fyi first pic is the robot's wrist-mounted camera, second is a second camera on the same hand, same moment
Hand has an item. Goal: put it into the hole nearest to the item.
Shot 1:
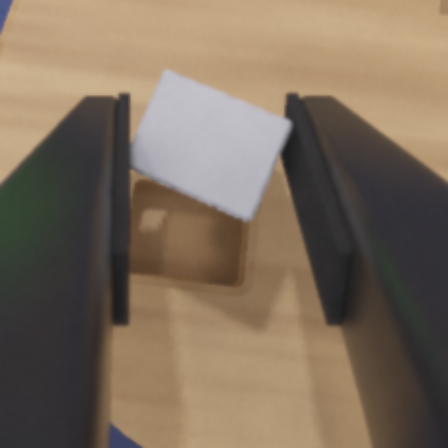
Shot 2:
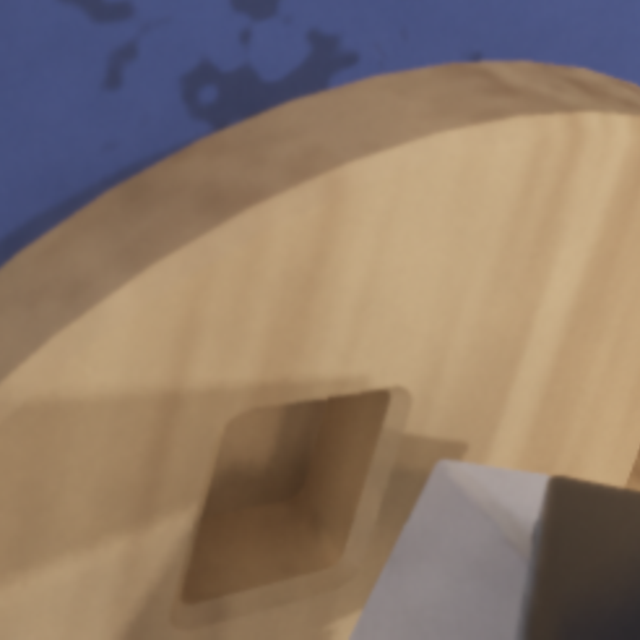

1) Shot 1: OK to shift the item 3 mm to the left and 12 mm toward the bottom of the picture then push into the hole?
No. Swing the item's rear end 7 deg to the right, pivoting on its leading end. Roll it 17 deg anticlockwise, as seen from its rear end. Then make that move, and slide it straight in.
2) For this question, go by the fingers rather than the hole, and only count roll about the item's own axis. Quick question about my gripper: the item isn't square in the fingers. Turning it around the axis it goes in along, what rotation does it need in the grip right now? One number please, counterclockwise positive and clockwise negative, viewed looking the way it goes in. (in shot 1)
24°
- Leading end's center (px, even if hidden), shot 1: (212, 157)
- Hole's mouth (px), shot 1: (188, 232)
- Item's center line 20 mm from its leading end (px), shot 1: (207, 146)
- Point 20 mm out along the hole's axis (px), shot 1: (197, 232)
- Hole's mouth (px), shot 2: (294, 506)
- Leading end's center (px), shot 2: (448, 559)
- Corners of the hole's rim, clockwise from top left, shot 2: (234, 425), (402, 396), (346, 576), (182, 621)
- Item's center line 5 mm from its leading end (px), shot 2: (479, 598)
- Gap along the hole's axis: 8 mm
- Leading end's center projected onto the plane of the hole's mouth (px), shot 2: (407, 497)
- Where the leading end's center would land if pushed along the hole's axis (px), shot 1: (208, 161)
